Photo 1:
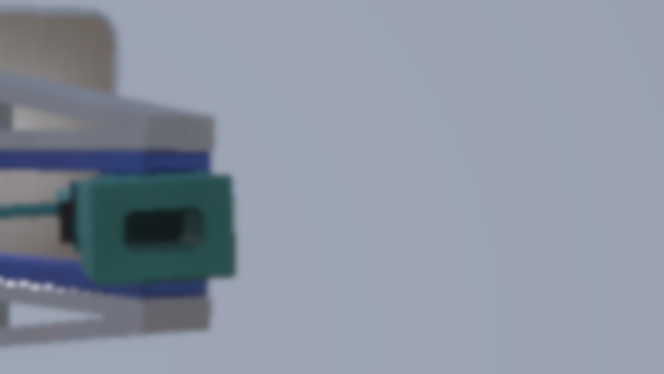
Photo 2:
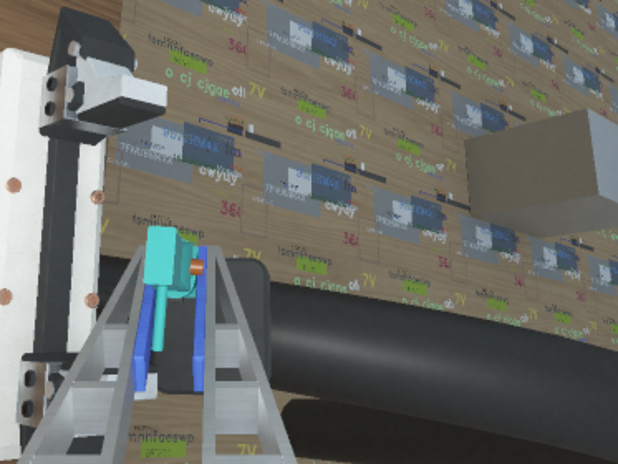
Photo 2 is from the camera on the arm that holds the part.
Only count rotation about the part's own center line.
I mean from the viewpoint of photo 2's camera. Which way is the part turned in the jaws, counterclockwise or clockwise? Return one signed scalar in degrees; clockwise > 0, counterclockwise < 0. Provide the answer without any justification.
3.9

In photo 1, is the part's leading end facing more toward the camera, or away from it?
toward
